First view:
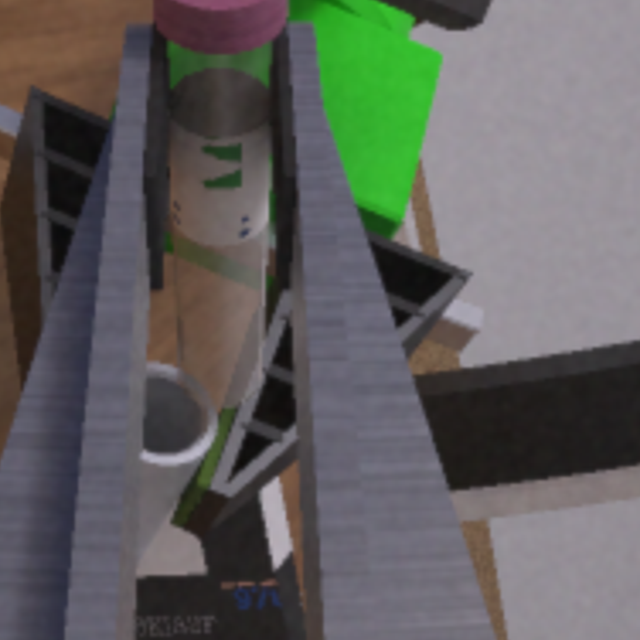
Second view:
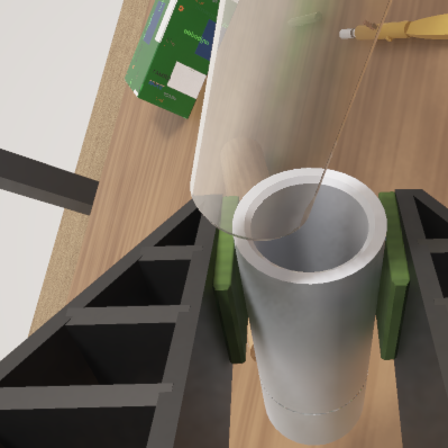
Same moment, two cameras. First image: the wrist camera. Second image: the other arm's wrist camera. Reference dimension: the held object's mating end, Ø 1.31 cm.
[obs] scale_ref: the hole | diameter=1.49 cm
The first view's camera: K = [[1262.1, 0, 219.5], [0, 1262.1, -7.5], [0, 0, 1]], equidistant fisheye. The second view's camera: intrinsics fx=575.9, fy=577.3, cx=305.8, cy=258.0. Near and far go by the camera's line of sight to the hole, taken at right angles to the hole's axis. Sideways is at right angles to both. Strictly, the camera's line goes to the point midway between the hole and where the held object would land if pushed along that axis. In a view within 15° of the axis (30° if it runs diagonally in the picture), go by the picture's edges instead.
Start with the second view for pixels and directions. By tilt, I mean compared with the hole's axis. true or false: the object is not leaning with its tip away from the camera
true
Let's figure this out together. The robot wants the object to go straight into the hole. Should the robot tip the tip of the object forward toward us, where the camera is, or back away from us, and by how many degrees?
Back away from us, 2 degrees.
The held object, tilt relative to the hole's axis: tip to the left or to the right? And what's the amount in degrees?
left, 17°
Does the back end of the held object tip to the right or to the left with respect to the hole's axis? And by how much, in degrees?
right, 17°
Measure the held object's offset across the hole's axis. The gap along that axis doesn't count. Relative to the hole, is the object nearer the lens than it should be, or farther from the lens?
Nearer
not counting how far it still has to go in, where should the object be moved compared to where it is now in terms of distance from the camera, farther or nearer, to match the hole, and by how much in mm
farther, 4 mm
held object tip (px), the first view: [220, 378]
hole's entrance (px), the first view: [160, 412]
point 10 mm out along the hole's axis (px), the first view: [176, 380]
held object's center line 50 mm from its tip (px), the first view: [220, 152]
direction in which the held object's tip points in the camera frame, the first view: [0.00, 0.80, 0.60]
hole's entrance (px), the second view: [309, 221]
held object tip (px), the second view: [250, 200]
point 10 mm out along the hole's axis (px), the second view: [307, 160]
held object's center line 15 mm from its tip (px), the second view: [283, 79]
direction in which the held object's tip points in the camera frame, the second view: [-0.27, 0.64, 0.72]
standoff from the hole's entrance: 9 mm
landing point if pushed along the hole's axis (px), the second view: [257, 251]
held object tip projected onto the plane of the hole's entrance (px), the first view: [204, 406]
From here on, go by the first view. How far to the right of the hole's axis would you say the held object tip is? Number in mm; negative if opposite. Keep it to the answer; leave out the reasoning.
6
